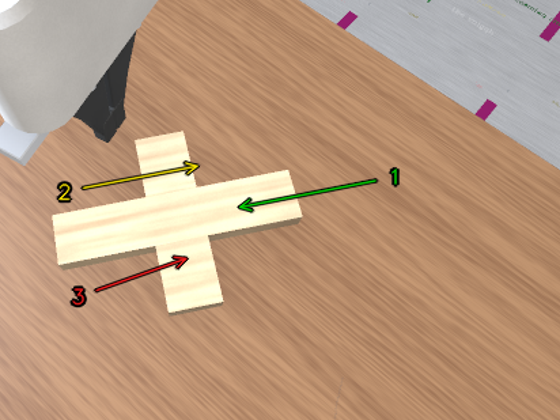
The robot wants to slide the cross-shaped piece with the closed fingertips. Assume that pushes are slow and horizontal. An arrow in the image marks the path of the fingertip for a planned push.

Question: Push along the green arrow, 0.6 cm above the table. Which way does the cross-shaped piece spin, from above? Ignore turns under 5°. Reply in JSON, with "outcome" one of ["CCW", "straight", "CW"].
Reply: {"outcome": "straight"}
